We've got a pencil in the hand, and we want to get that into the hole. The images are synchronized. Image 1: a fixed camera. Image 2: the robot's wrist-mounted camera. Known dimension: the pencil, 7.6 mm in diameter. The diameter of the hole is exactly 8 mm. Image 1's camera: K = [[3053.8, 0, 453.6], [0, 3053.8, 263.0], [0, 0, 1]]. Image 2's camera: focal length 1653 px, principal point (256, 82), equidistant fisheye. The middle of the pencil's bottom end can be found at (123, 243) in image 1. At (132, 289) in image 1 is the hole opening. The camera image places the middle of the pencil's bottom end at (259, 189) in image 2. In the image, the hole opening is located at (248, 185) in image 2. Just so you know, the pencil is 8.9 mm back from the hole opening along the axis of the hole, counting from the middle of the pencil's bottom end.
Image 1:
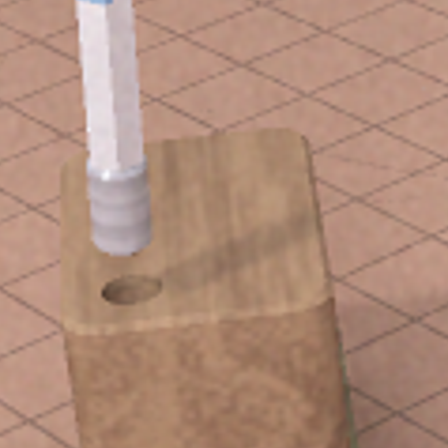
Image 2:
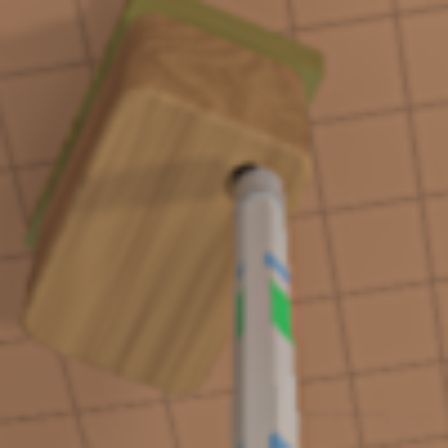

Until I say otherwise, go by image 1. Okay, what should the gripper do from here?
Swing the pencil's tail end 3° left and 7° to the far side, pivoting on its leading end. Shift the pencil 4.2 mm to the far side. Then slide it straight in.
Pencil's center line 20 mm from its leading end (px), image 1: (112, 109)
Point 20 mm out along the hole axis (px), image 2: (248, 243)
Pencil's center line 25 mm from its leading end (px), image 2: (260, 245)
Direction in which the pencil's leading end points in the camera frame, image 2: [-0.01, -0.27, 0.96]
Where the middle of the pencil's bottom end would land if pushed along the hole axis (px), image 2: (258, 164)
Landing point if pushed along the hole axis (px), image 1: (132, 305)
